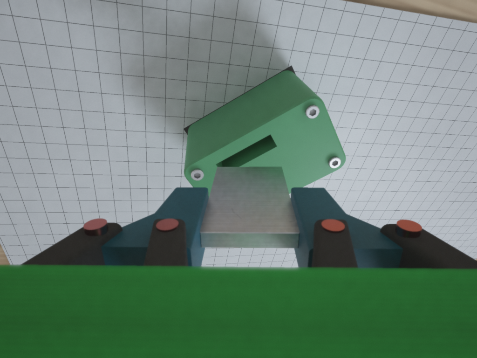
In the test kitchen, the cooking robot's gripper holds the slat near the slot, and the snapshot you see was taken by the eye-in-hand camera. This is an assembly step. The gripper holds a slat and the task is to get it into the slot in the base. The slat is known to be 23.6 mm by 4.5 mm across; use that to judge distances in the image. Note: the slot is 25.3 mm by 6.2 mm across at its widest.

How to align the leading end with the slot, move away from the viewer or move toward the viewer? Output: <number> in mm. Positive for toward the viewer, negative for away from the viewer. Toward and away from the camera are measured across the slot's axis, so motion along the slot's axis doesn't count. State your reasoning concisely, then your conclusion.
Leading end at (249, 172), slot at (246, 155)
Gap along the axis ≈ 13.9 mm
Pushed straight in, it lands at (245, 154)
Its miss has a component of 0.9 px toward the viewer
Scale that way ≈ 2.17 px/mm
Offset = 0.9 / 2.17 = 0.4 mm
=> -0.4
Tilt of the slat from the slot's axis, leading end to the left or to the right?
Right
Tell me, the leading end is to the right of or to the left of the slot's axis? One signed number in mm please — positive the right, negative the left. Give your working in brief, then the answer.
Leading end at (249, 172), slot at (246, 155)
Gap along the axis ≈ 13.9 mm
Pushed straight in, it lands at (245, 154)
Its miss has a component of 1.0 px to the left
Scale that way ≈ 2.46 px/mm
Offset = 1.0 / 2.46 = 0.4 mm
=> -0.4
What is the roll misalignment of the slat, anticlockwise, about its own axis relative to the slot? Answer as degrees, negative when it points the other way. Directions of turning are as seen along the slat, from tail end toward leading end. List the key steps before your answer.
Across its leading end, its midline runs from (217, 172) to (281, 172)
Matched to the slot, that would run from (221, 186) to (278, 157)
So it's rolled about 29° clockwise
=> -29
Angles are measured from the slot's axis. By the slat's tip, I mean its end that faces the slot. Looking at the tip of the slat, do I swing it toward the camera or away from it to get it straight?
Toward
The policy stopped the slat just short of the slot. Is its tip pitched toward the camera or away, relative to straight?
Its tip is pitched away from the camera.
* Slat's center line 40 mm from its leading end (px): (249, 232)
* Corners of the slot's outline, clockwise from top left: (215, 164), (270, 134), (277, 146), (223, 175)
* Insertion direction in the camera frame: [-0.10, -0.53, 0.84]
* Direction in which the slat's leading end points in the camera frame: [0.03, -0.39, 0.92]
